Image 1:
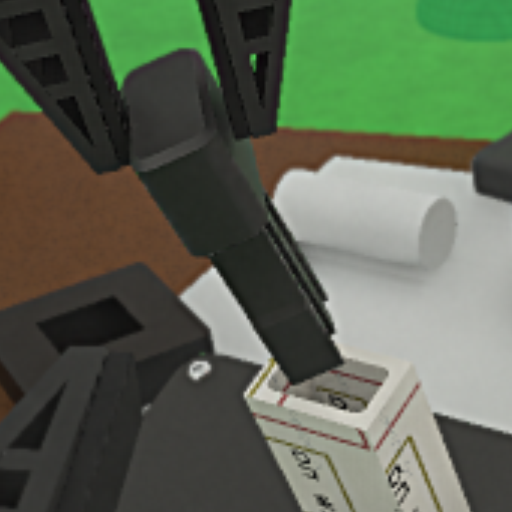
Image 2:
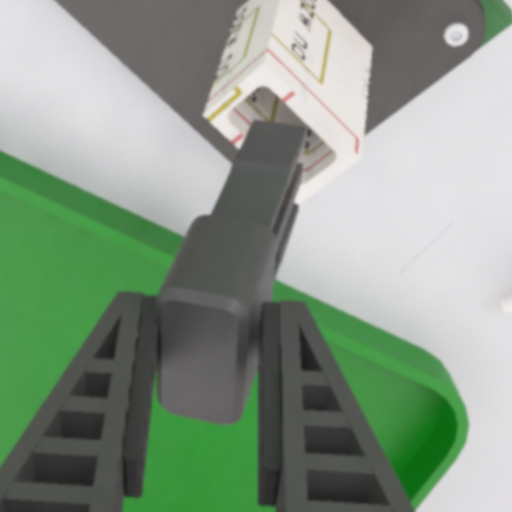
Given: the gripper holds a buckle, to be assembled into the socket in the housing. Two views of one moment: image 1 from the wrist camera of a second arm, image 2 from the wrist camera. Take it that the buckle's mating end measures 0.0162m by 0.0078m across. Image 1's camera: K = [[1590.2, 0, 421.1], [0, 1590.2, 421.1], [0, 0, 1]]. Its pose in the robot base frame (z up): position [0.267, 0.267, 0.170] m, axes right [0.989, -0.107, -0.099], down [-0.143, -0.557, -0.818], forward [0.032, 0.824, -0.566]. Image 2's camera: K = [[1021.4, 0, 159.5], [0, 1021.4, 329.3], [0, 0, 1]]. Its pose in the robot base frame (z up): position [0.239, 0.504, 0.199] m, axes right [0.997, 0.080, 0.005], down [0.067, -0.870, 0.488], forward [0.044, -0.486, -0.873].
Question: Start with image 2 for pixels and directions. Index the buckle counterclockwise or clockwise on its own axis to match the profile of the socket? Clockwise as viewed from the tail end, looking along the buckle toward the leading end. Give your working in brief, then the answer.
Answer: Across its leading end, its midline runs from (250, 163) to (303, 171)
Matched to the socket, that would run from (257, 181) to (296, 152)
So it's rolled about 48° clockwise
Final answer: Counterclockwise
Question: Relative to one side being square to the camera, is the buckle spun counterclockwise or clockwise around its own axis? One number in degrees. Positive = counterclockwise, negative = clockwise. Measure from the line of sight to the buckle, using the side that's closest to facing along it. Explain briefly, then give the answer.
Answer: Across its leading end, its midline runs from (250, 163) to (303, 171)
Square to the camera, that would run from (251, 157) to (301, 176)
So it's rolled about 14° counterclockwise
Final answer: 14
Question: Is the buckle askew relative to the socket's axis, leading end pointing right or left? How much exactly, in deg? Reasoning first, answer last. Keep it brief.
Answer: Leading end at (276, 167)
30 mm back along its center line: (226, 293)
If it were straight, that would be at (249, 297)
The difference has a component of 23.4 px left
At about 8.07 px/mm, that's 23.4 / 8.07 = 2.9 mm
Its tail end leans asin(2.9 / 30) = 6° that way, so its leading end points right
Final answer: Right, 6°
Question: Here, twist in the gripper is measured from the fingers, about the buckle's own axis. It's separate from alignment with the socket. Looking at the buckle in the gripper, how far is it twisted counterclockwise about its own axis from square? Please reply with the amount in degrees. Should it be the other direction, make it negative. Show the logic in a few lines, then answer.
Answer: Across its leading end, its midline runs from (250, 163) to (303, 171)
Square in the fingers, that would run from (250, 162) to (303, 171)
So it's rolled about 1° counterclockwise
Final answer: 1
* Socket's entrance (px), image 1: (327, 378)
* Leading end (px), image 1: (309, 339)
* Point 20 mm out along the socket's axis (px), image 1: (282, 279)
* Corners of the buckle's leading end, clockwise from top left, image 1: (275, 315), (326, 293), (345, 364), (291, 386)
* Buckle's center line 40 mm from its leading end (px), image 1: (176, 123)
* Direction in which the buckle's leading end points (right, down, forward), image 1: [0.34, 0.60, 0.73]
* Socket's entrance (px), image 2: (282, 136)
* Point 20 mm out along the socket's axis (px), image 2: (266, 211)
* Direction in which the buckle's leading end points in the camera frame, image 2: [0.29, -0.64, 0.72]
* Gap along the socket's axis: 8.4 mm
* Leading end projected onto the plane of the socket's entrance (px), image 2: (282, 137)
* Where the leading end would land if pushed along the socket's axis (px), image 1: (327, 379)
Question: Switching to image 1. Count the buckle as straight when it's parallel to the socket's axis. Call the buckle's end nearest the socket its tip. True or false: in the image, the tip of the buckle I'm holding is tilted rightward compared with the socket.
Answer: True
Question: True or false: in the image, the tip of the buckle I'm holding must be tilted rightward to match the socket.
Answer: False
